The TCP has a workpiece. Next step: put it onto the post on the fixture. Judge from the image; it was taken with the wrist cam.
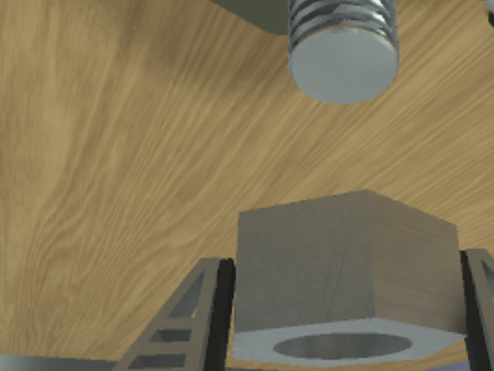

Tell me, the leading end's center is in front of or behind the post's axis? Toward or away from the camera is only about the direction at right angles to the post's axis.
behind
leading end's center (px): (339, 241)
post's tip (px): (344, 71)
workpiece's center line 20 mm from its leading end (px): (343, 345)
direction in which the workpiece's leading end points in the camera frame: [-0.04, -0.94, 0.33]
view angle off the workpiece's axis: 68 deg
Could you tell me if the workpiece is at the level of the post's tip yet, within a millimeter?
no
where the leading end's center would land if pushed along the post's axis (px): (334, 83)
